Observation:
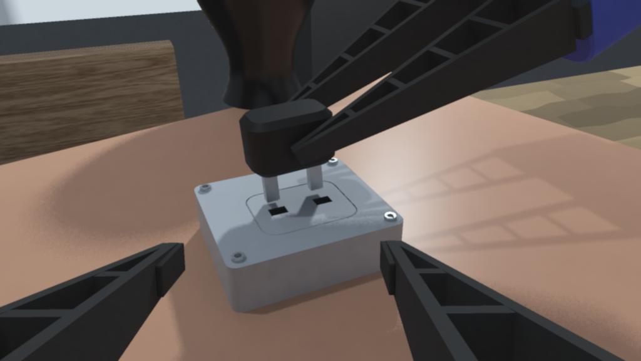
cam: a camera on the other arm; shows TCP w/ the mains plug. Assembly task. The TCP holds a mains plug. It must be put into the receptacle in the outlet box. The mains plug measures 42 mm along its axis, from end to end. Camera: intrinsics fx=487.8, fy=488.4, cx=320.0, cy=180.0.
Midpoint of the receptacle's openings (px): [300, 205]
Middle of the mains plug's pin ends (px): [294, 193]
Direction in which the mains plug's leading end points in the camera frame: [0.07, 0.89, 0.46]
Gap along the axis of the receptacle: 2.0 mm
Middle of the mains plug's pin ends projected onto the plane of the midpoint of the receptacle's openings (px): [294, 197]

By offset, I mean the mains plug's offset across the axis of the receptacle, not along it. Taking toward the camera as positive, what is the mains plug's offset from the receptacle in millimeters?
-7.5 mm

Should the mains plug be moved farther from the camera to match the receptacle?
No

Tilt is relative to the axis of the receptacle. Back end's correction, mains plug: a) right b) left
a

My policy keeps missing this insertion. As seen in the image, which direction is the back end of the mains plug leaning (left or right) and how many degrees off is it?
Left, 3 degrees

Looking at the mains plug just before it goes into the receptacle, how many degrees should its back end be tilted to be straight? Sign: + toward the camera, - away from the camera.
+2°

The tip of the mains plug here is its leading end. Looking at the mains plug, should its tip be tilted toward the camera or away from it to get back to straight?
away

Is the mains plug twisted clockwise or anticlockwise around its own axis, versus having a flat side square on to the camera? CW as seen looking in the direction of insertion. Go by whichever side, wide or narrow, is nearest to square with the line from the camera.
Anticlockwise
